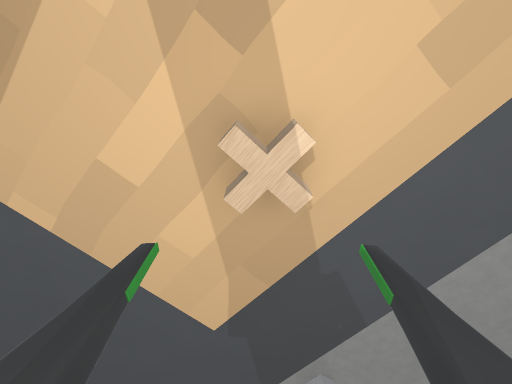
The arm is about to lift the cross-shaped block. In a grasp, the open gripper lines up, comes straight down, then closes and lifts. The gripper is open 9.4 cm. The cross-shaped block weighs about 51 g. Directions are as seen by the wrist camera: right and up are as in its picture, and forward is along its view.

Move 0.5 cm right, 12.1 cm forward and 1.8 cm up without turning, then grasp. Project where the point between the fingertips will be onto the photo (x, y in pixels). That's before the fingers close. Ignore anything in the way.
(263, 200)

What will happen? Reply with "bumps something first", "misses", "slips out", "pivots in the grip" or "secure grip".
slips out
